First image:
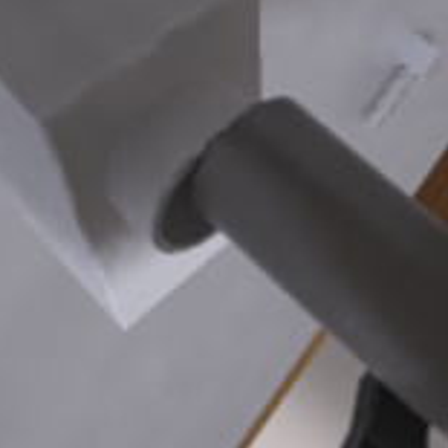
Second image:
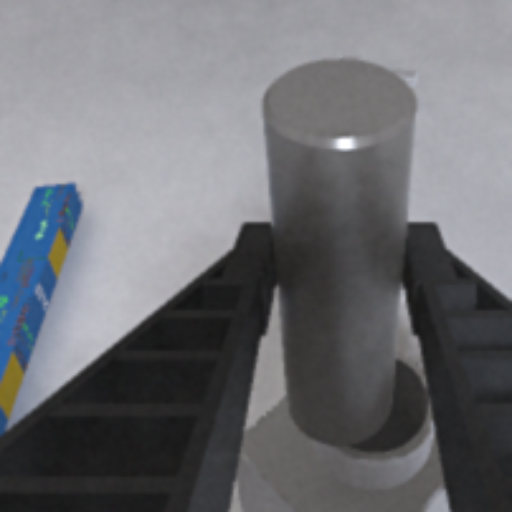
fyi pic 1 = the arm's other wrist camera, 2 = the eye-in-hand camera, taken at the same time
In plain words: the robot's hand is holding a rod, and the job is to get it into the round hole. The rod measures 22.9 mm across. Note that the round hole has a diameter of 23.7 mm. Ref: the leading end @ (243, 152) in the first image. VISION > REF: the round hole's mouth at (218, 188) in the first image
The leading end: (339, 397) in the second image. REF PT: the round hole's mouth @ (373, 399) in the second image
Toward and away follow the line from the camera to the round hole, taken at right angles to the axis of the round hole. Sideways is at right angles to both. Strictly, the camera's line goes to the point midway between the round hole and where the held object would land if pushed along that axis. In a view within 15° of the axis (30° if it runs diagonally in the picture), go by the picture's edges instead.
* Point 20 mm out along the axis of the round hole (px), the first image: (307, 271)
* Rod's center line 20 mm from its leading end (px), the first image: (335, 234)
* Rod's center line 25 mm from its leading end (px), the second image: (339, 325)
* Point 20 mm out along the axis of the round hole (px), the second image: (376, 343)
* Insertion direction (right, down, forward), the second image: [0.00, 0.80, 0.60]
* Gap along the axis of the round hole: 0.2 mm
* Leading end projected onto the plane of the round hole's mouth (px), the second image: (339, 397)
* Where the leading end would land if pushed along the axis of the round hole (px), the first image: (242, 151)

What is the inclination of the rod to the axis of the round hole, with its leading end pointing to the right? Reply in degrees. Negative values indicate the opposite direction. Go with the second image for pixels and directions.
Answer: 0.0

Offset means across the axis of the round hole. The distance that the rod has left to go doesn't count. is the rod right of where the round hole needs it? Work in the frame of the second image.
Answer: no

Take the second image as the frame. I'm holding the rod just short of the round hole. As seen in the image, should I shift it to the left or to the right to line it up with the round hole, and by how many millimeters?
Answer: To the right, 7.3 mm

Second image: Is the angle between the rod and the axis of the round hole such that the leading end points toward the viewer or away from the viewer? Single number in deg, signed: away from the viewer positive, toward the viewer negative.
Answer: 0.0

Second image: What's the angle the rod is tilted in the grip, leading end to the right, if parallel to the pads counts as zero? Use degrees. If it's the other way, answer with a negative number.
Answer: 0.0

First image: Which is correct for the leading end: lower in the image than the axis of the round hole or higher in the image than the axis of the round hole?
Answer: Higher

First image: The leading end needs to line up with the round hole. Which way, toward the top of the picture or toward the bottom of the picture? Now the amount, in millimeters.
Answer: 6.9 mm down
